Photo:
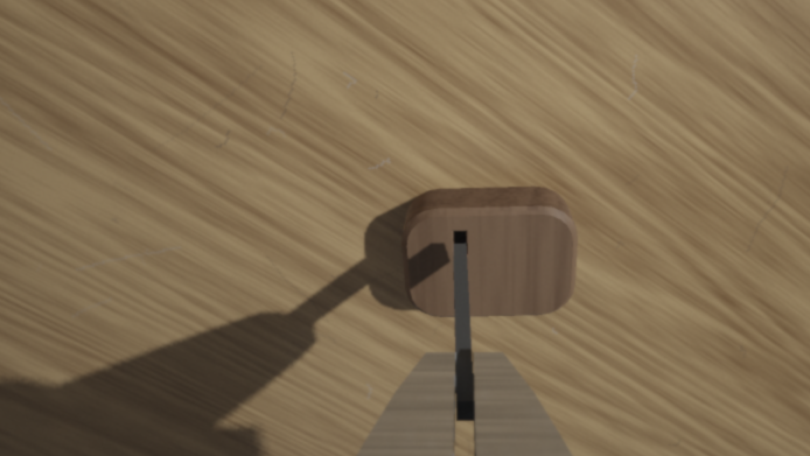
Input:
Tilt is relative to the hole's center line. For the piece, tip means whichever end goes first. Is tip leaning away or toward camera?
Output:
toward

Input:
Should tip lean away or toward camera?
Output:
away

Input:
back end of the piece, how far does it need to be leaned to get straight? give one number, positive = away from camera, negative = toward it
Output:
-13°

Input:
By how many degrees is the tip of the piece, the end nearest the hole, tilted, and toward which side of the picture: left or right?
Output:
2° to the left
